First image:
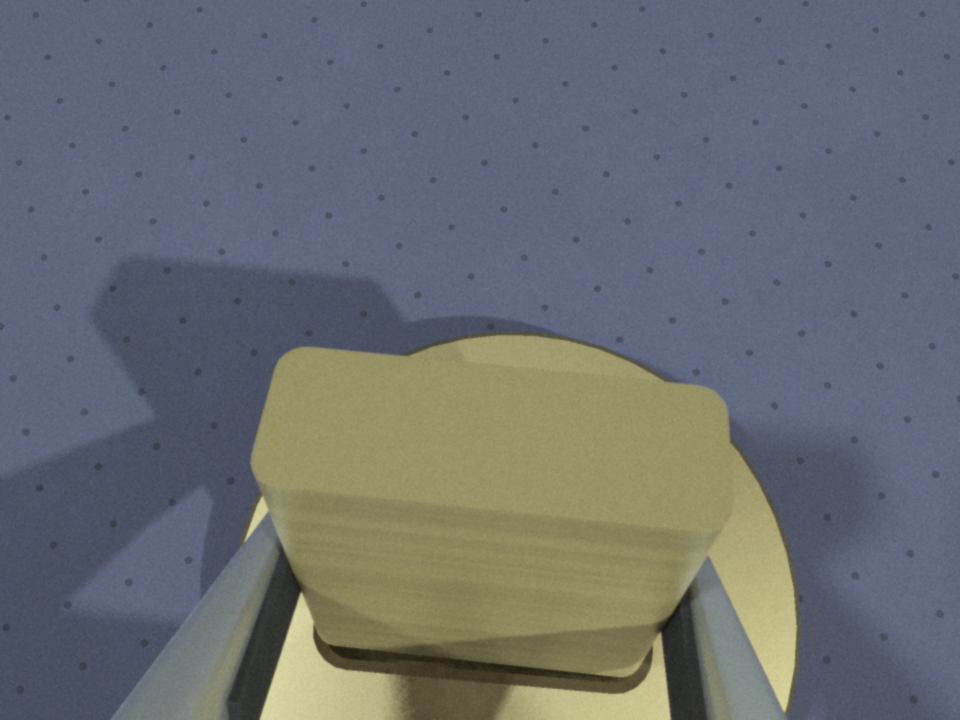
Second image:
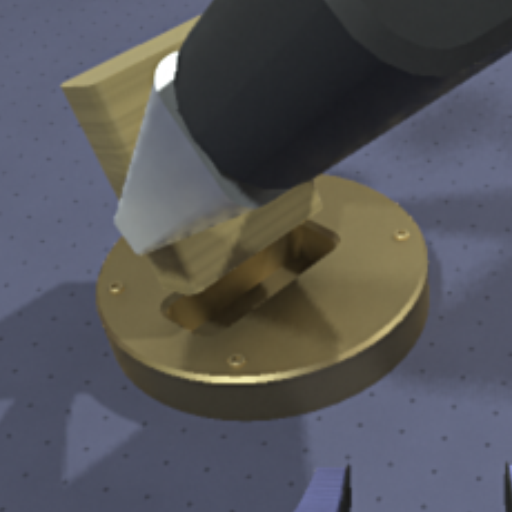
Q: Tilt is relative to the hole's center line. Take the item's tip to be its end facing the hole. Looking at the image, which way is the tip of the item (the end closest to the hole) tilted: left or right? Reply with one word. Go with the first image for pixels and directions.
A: left
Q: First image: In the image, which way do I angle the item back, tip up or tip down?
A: Tip up
